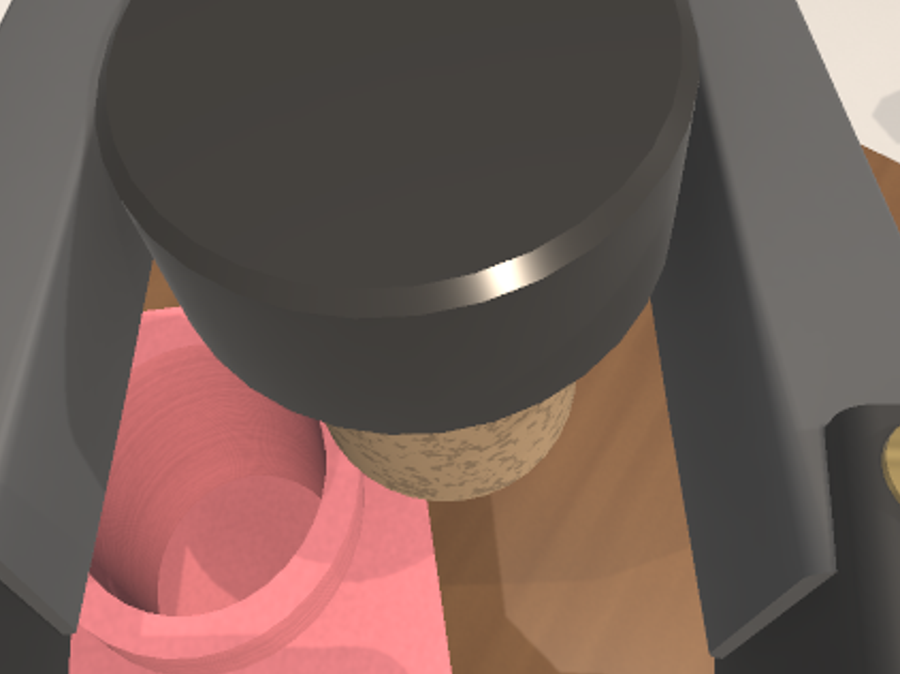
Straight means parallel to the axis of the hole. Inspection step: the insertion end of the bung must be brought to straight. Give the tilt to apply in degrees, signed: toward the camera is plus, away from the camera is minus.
-3.1°

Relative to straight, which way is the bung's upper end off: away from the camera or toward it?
Its upper end is off away from the camera.

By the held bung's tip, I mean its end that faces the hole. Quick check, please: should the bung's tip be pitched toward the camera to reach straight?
No

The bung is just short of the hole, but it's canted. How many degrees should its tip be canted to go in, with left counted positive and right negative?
+4.2°

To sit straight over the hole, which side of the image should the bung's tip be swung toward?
Left

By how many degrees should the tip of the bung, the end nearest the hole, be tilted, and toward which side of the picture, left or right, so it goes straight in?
4.2° to the left

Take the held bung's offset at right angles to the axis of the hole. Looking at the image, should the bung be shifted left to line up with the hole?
Yes

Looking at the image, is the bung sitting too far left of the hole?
No
